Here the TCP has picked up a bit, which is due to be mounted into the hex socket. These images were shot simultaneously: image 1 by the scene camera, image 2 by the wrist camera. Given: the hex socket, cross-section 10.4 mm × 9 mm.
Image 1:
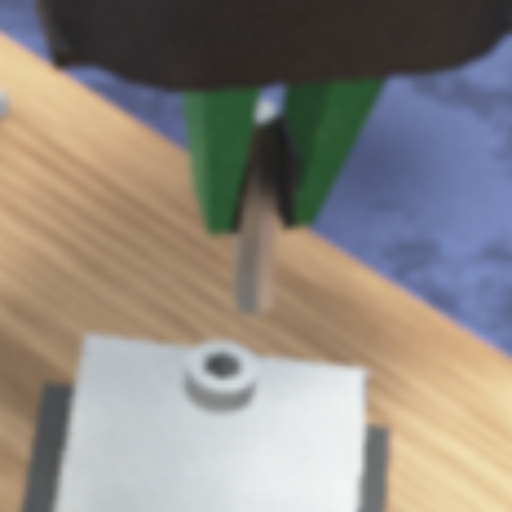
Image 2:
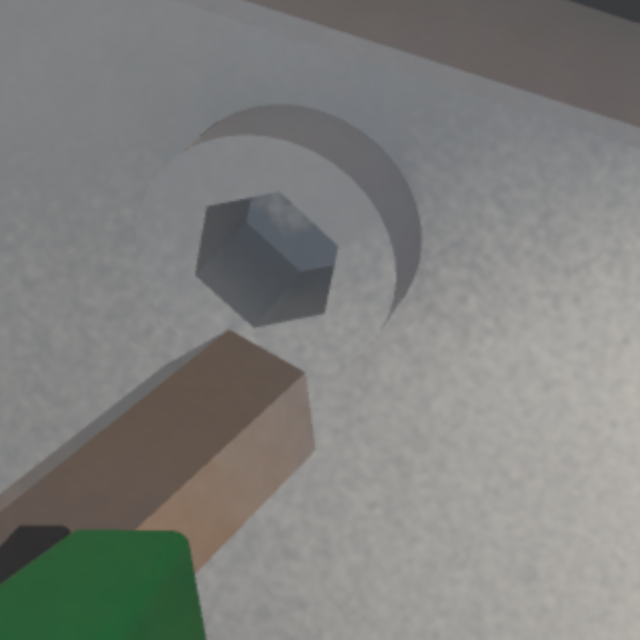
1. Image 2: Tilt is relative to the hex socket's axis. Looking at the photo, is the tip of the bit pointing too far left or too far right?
It's pointing too far right.
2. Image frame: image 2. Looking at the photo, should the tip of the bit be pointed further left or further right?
It should be pointed further left.
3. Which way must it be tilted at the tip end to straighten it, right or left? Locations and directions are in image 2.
left
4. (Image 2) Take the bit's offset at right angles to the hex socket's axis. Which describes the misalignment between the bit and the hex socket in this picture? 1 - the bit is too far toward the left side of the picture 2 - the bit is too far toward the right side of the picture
2
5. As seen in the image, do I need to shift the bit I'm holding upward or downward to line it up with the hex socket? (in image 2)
upward
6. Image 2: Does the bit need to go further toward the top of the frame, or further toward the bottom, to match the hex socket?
Further toward the top
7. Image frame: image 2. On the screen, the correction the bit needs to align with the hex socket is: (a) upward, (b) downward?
(a) upward
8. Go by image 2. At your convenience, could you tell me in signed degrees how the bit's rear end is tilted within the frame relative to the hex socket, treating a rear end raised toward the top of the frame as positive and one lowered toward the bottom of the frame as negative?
+2°
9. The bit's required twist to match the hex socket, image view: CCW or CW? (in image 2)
CW
